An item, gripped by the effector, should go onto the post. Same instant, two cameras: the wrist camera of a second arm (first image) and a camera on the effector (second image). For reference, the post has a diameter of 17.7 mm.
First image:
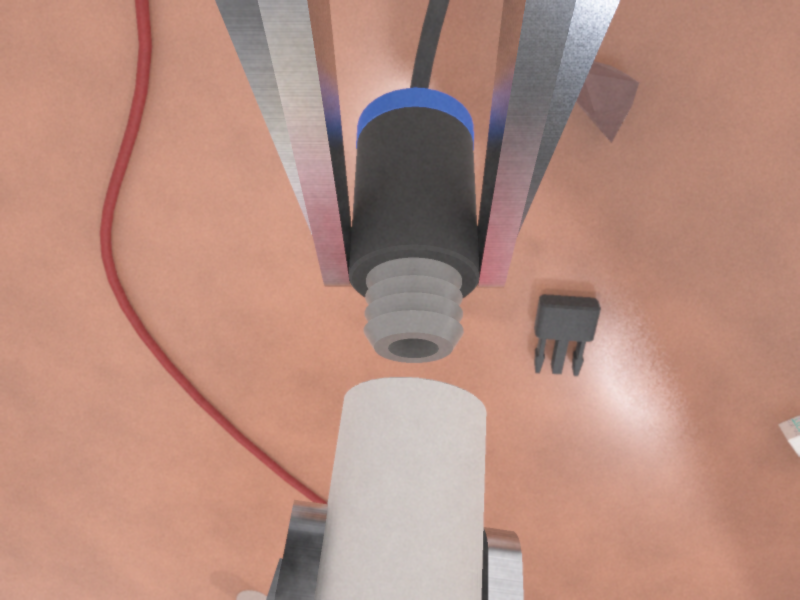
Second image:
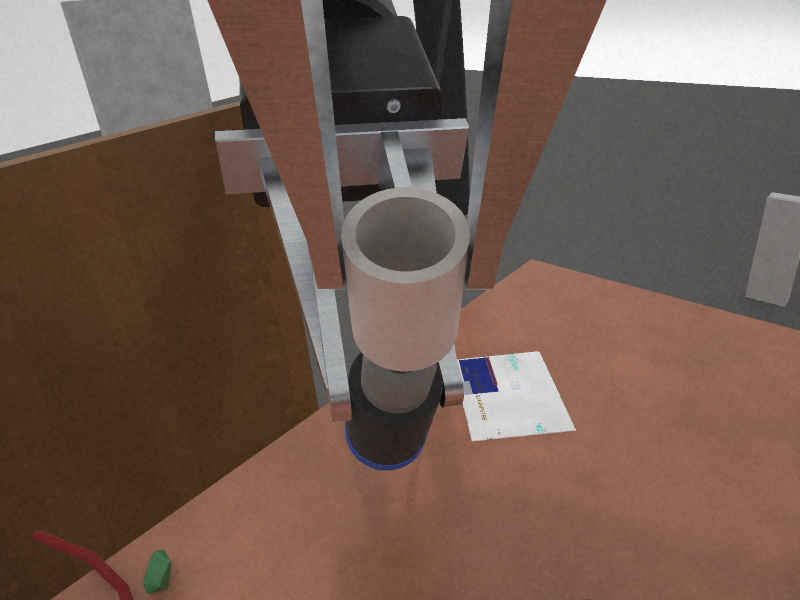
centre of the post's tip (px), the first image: (413, 348)
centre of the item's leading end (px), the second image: (405, 325)
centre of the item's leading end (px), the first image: (414, 407)
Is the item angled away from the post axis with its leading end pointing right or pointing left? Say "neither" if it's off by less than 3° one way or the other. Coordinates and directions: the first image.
right
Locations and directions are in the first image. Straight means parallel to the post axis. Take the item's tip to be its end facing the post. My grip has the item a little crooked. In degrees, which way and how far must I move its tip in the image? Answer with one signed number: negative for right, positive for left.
5°
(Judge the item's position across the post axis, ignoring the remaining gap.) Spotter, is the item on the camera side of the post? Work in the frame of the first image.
Yes
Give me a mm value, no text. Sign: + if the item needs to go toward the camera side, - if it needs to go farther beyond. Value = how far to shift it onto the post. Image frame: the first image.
-2.0
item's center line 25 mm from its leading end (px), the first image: (399, 571)
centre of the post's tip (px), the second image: (400, 356)
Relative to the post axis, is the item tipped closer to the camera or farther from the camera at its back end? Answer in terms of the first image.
closer
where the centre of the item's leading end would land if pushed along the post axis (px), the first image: (415, 344)
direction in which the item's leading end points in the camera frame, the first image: [0.10, -0.84, 0.53]
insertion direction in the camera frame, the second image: [-0.09, 0.53, 0.85]
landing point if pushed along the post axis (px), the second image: (400, 349)
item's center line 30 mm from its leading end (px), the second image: (405, 233)
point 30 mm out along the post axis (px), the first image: (412, 530)
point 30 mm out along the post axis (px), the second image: (415, 286)
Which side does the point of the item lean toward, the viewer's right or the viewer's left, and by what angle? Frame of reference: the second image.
The viewer's right, 6°
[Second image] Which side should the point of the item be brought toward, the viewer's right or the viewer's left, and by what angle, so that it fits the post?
The viewer's left, 6°
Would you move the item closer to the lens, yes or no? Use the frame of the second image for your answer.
Yes
